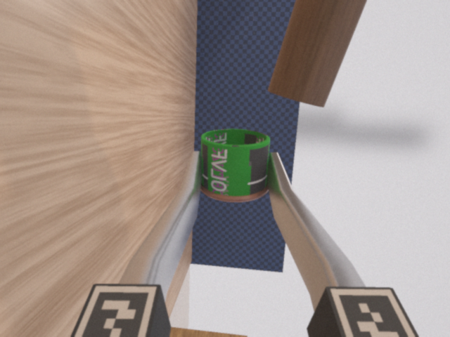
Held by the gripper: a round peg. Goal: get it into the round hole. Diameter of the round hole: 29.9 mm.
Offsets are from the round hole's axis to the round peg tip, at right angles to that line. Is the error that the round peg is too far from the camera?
Yes

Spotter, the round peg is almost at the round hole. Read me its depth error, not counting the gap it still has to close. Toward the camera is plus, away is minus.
-19.9 mm
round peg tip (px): (295, 98)
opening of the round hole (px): (235, 136)
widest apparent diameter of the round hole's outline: 63 px
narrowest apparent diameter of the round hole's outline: 15 px
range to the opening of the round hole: 12.3 cm
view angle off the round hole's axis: 76 deg
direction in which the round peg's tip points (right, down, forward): [-0.25, 0.90, 0.37]
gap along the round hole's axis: 16.5 mm
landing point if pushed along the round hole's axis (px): (291, 130)
